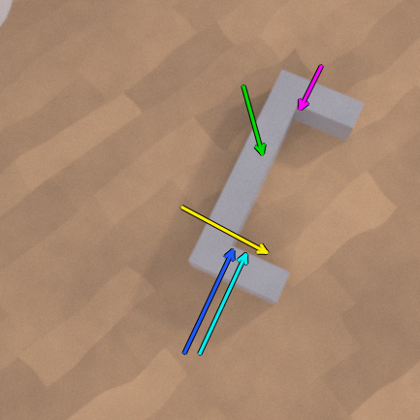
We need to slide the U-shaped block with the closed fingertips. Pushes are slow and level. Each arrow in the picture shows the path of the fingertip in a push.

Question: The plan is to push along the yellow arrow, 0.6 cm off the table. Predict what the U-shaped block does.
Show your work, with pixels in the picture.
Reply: The push goes from (182, 207) to (266, 252).
In the picture, it goes mostly right.
The center of mass is at (265, 178).
The push's line passes below the center of mass.
Pushing right, below the center of mass, turns it counterclockwise.
Answer: It slides, and turns counterclockwise by about 30° (seen from above).
